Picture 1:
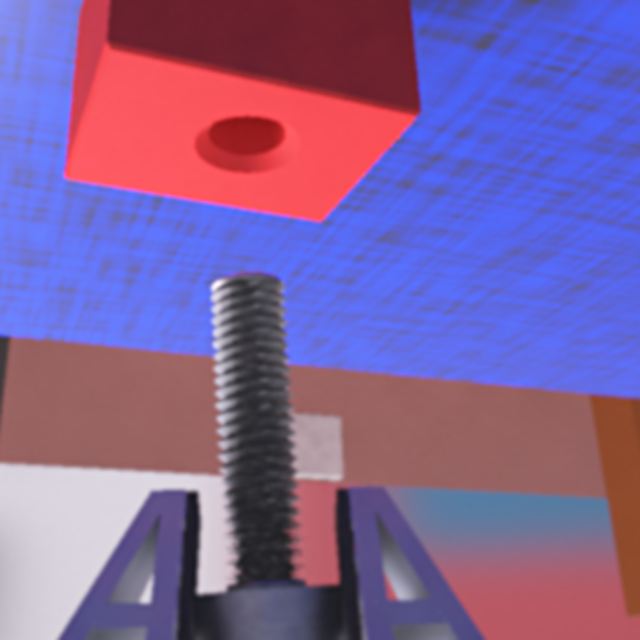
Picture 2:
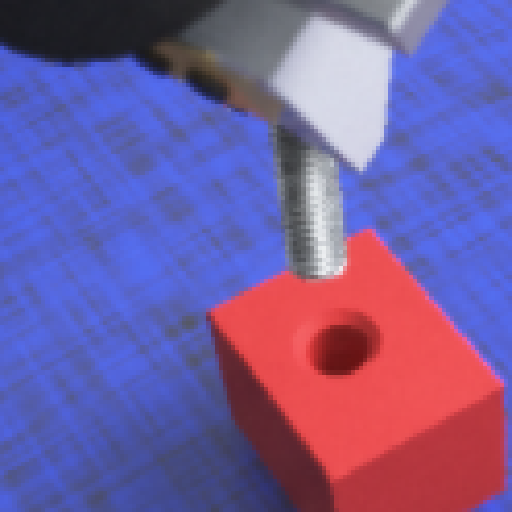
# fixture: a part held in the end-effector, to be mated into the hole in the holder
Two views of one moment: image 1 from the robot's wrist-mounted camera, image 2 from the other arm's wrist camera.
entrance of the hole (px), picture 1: (247, 146)
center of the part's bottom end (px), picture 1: (247, 283)
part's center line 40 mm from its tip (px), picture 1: (267, 604)
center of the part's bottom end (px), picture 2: (317, 262)
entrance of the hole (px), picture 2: (337, 343)
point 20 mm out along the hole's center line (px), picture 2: (325, 266)
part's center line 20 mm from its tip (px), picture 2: (305, 166)
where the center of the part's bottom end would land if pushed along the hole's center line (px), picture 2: (330, 349)
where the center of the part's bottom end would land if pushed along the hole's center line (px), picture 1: (247, 139)
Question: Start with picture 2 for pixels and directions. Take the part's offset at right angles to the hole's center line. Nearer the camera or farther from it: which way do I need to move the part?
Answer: Farther from it.
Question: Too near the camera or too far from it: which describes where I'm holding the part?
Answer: Too near the camera.
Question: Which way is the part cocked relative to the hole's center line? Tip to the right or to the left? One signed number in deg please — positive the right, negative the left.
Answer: -1
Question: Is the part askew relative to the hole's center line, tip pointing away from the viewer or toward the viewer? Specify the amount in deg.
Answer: toward, 6 degrees
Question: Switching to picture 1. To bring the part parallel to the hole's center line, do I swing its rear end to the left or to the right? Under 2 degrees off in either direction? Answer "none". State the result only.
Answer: left
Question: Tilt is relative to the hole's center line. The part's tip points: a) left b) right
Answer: a
